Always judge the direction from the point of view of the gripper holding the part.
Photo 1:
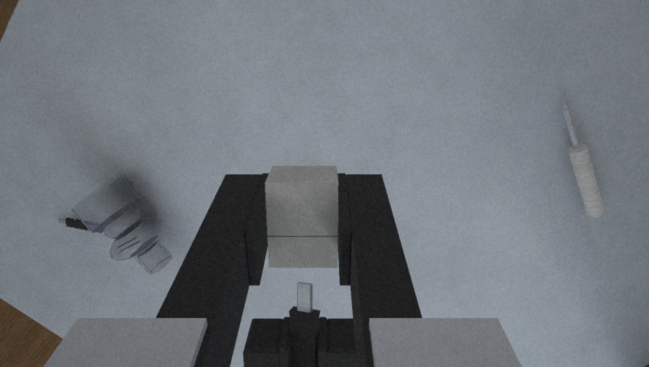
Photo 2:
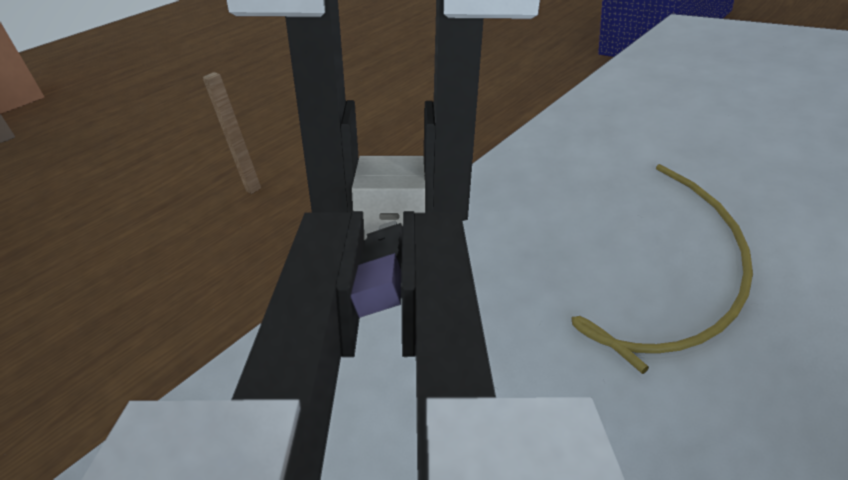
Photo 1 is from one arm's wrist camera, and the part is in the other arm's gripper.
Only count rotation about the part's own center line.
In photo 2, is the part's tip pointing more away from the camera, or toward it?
Away
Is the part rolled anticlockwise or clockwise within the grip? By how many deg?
19° anticlockwise
